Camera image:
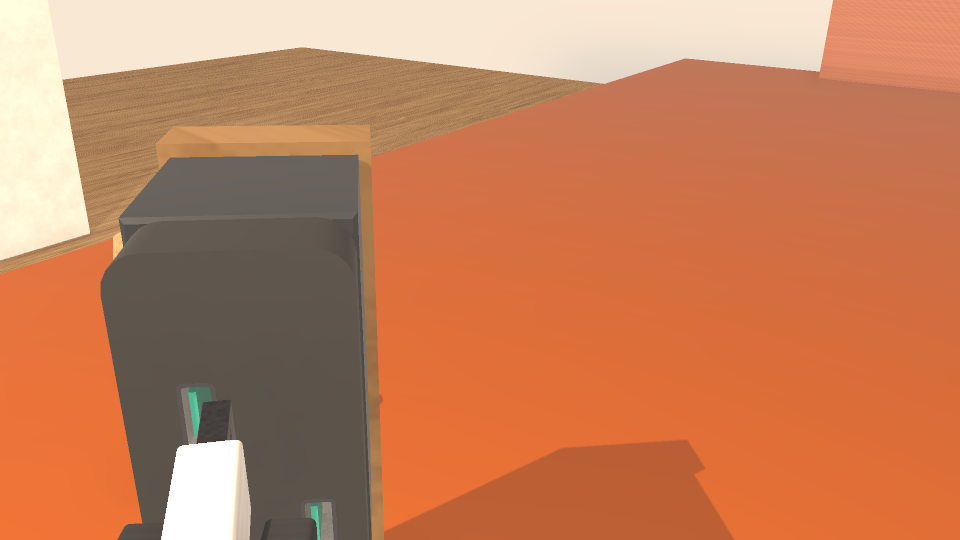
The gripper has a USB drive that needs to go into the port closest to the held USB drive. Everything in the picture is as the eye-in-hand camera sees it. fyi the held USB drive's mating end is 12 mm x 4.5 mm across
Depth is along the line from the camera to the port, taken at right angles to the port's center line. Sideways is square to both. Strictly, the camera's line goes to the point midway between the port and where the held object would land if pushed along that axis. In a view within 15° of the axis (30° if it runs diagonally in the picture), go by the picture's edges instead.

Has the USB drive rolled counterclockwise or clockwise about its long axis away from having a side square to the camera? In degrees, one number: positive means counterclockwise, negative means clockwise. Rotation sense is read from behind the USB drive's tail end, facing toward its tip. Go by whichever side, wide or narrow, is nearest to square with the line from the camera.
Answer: 11
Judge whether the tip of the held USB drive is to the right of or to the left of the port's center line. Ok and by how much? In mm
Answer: 4 mm right
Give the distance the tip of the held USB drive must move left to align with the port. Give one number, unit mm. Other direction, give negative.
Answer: 4
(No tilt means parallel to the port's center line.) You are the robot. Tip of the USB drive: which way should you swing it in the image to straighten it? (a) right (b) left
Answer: a
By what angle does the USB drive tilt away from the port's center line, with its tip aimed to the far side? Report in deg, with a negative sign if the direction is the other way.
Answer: -3
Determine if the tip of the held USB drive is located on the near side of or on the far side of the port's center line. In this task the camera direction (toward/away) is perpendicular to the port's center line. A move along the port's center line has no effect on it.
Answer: Near side
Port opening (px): [199, 416]
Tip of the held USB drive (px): [220, 429]
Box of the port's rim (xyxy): [180, 386, 217, 446]
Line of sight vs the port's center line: 35 deg
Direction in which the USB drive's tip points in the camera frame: [-0.22, -0.46, 0.86]
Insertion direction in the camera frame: [-0.14, -0.39, 0.91]
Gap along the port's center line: 13 mm
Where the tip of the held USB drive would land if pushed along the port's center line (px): [232, 388]
